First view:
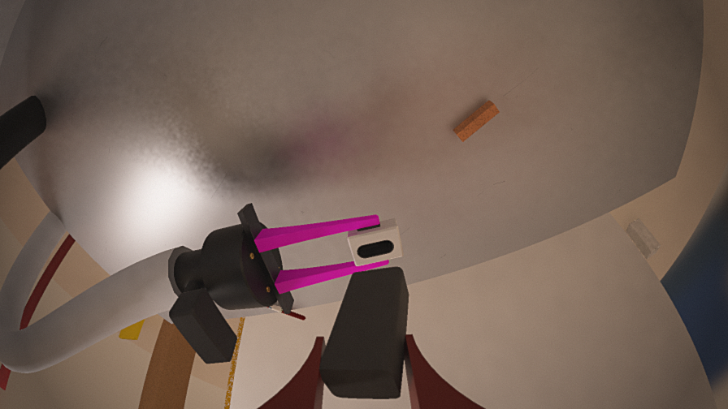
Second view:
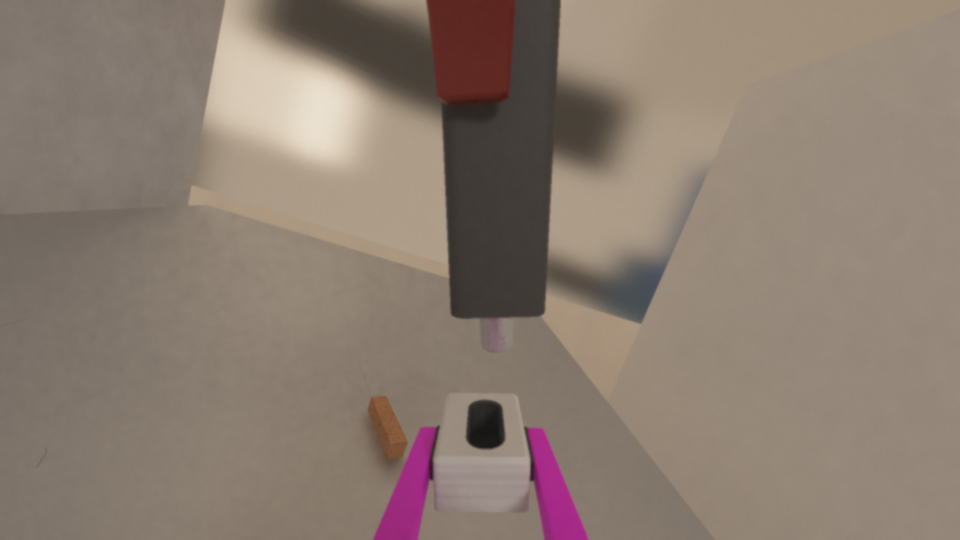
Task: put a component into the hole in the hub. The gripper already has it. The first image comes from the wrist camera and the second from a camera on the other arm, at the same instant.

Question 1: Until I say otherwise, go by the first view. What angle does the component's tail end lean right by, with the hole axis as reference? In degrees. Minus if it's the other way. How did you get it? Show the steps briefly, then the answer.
Leading end at [382, 273]
50 mm back along its center line: [371, 328]
If it were straight, that would be at [390, 327]
The difference has a component of 18.5 px left
At about 1.92 px/mm, that's 18.5 / 1.92 = 9.6 mm
Its tail end leans asin(9.6 / 50) = 11° that way, so its leading end points right
=> -11
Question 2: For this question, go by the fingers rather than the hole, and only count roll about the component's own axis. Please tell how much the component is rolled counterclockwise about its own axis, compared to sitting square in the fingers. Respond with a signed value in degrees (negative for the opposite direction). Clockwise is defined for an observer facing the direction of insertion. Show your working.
Across its leading end, its midline runs from [365, 275] to [400, 271]
Square in the fingers, that would run from [364, 272] to [401, 275]
So it's rolled about 15° counterclockwise
=> 15
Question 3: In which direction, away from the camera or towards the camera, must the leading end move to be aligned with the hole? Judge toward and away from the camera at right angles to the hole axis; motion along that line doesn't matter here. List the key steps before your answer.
The first view: leading end at [382, 273], hole at [375, 249]
The second view: leading end at [494, 332], hole at [485, 421]
Let g be the gap along the axis, d the offset away from the first view's camera, and s the offset to the right in the first view
s ≈ 3.2 mm
In the first view it looks 16.9 mm out along the axis: 0.51 g + 0.86 d - 0.01 s = 16.9
In the second view it looks 26.6 mm out along the axis: 0.86 g - 0.05 d + 0.51 s = 26.6
Solving: g = 29.2 mm, d = 2.4 mm
=> towards
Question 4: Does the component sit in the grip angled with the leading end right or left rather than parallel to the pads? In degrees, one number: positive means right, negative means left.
11
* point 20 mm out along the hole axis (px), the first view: [377, 263]
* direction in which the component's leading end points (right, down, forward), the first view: [0.17, -0.38, 0.91]
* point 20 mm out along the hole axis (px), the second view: [485, 363]
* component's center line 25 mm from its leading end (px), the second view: [494, 258]
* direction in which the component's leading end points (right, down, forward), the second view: [0.01, 0.95, 0.32]
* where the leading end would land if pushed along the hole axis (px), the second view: [493, 416]
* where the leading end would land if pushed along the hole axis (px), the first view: [379, 251]
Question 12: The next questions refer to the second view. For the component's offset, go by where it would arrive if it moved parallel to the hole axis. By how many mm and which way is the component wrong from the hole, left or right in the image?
2.7 mm right
